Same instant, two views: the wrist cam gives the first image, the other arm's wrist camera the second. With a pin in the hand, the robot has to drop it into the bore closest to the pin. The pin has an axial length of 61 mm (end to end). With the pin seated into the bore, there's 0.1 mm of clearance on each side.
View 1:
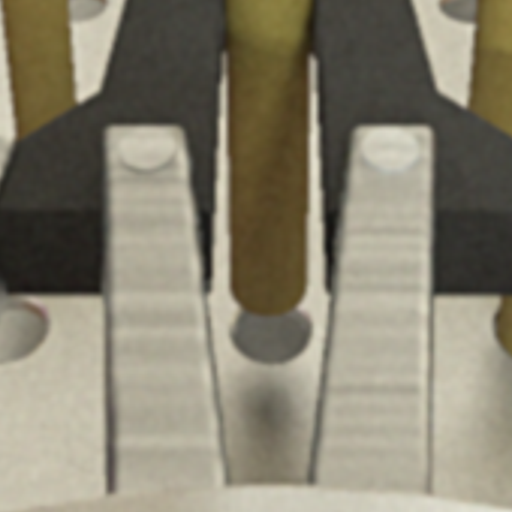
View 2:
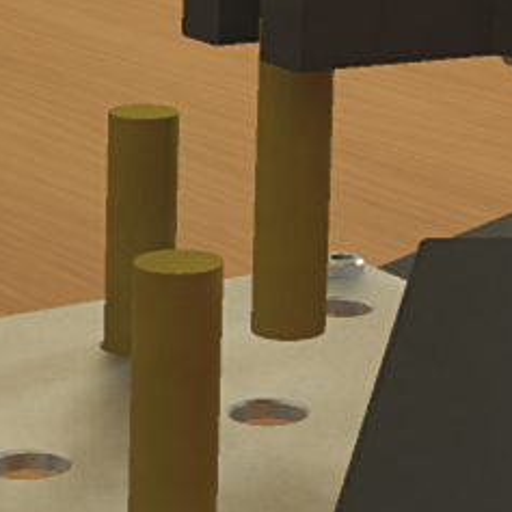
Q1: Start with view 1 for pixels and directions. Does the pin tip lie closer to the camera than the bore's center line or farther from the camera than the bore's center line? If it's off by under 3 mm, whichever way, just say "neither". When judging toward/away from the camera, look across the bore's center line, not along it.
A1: neither

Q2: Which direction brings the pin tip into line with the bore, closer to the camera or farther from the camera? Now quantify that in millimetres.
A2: 2 mm farther

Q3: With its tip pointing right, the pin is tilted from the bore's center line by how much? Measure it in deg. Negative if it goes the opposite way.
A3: 0
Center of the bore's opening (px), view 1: [271, 328]
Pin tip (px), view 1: [268, 284]
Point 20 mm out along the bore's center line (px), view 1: [271, 204]
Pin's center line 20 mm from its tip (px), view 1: [268, 151]
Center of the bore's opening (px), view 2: [268, 411]
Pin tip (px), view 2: [288, 329]
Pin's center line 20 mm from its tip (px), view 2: [293, 169]
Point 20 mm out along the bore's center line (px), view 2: [273, 252]
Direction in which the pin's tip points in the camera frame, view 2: [-0.06, 0.99, 0.14]
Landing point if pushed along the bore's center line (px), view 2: [285, 409]
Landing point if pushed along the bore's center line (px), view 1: [268, 345]

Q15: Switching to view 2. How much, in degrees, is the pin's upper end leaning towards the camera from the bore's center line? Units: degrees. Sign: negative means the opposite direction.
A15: 0
